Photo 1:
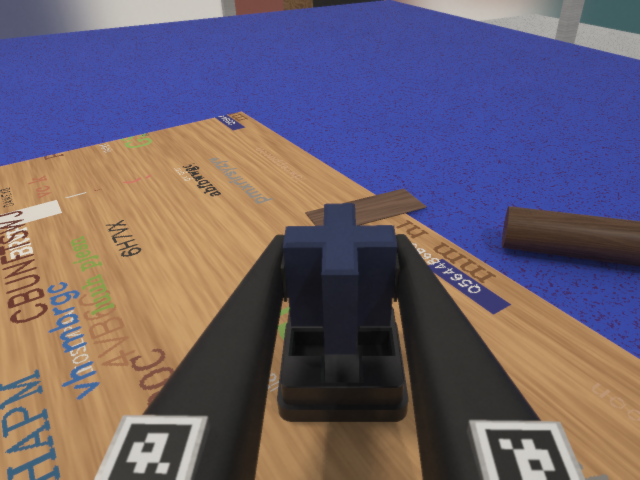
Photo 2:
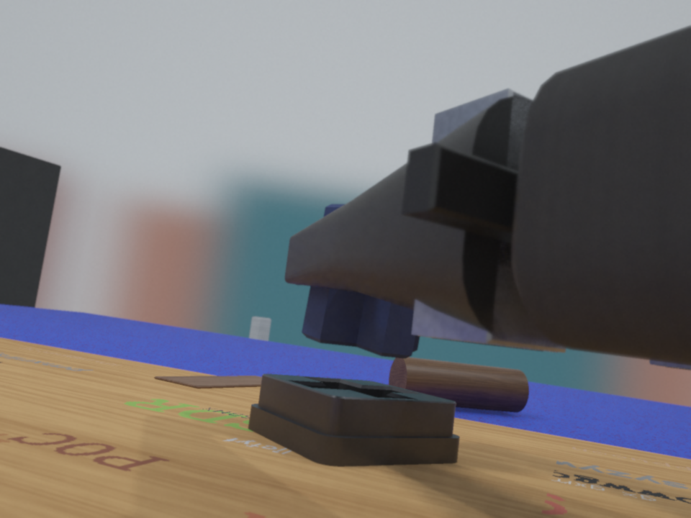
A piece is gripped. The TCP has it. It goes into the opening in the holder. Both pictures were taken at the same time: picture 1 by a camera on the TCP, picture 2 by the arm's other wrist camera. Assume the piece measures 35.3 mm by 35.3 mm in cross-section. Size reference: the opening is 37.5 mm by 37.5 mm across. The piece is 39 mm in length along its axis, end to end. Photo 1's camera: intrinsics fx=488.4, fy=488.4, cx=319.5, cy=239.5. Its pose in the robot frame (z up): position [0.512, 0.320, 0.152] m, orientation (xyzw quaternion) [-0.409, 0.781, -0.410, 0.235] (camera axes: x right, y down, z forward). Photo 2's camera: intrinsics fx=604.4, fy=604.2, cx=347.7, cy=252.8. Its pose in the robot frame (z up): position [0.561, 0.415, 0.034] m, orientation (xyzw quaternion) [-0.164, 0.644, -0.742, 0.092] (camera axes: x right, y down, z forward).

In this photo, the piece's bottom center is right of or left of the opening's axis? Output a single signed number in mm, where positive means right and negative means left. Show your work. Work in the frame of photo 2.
Bottom at (360,345), opening at (356,387)
Gap along the axis ≈ 12.3 mm
Pushed straight in, it lands at (355,387)
Its miss has a component of 1.1 px left
Scale that way ≈ 3.38 px/mm
Offset = 1.1 / 3.38 = 0.3 mm
=> -0.3

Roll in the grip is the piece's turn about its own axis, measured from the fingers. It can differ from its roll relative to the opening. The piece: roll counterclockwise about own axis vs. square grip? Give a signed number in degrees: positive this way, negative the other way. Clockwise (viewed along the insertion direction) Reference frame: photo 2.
1

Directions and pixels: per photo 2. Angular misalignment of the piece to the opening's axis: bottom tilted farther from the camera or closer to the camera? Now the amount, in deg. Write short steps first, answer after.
If it were straight, the piece would be seen about 88° from end-on
It's seen about 83° from end-on
Its rear end leans 88 - 83 = 5° closer to the camera, so its bottom points farther from the camera
=> farther, 5 deg

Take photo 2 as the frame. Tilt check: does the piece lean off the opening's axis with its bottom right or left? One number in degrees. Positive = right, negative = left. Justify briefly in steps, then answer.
Bottom at (360,345)
10 mm back along its center line: (366,312)
If it were straight, that would be at (364,312)
The difference has a component of 2.1 px right
At about 3.34 px/mm, that's 2.1 / 3.34 = 0.6 mm
Its rear end leans asin(0.6 / 10) = 3° that way, so its bottom points left
=> -3
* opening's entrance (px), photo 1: (341,341)
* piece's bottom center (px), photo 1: (340,317)
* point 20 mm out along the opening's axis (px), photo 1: (341,301)
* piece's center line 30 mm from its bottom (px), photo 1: (339,256)
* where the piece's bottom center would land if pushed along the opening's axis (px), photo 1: (340,341)
